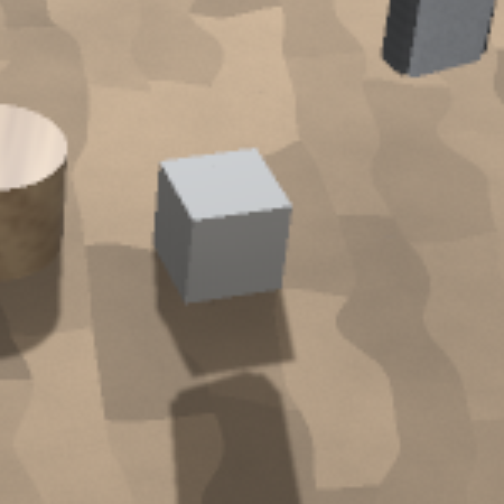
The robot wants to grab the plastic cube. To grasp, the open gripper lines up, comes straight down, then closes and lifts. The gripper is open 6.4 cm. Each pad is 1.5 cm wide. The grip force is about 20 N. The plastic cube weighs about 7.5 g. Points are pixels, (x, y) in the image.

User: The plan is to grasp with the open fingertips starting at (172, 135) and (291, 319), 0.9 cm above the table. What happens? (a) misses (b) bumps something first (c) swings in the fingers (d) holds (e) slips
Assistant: d
